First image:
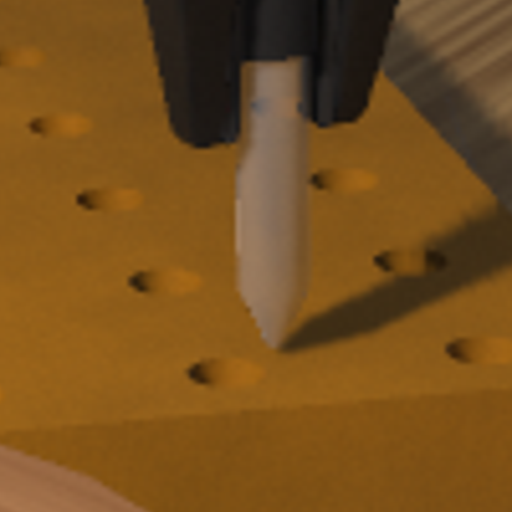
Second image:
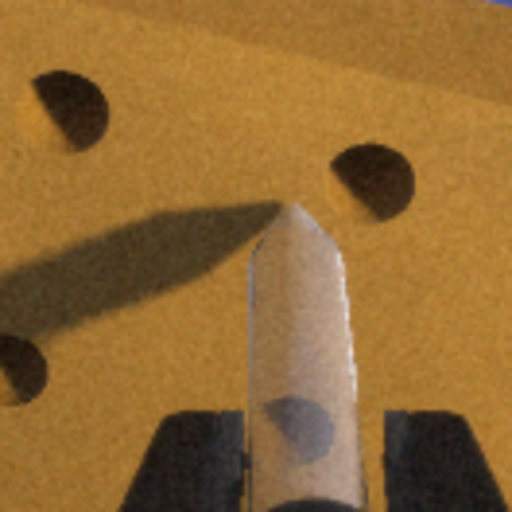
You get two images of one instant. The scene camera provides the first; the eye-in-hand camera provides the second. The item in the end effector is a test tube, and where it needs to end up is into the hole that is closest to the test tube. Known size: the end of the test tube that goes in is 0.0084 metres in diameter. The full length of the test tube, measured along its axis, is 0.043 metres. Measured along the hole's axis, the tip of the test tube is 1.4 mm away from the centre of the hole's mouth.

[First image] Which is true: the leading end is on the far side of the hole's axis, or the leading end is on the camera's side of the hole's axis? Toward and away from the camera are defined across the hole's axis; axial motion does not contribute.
Far side
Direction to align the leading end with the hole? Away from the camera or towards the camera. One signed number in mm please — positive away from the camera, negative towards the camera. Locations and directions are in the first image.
-6
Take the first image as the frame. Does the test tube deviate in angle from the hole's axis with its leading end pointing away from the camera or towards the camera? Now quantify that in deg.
Away, 1 degree
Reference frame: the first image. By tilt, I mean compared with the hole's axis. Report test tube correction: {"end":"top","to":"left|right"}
{"end":"top","to":"right"}
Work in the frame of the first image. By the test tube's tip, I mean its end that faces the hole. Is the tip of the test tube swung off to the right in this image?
Yes.
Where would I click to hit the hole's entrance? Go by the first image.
(226, 372)
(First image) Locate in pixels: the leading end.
(275, 343)
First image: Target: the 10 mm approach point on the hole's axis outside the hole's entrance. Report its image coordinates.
(229, 290)
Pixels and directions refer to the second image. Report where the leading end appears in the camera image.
(292, 212)
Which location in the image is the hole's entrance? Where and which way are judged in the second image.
(369, 184)
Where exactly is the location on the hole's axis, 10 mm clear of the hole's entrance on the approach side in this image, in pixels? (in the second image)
(375, 253)
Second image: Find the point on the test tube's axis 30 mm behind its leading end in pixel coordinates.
(307, 488)
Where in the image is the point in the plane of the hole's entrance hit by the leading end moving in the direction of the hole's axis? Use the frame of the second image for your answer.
(293, 203)
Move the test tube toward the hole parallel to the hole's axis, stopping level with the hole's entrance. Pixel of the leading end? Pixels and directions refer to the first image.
(274, 355)
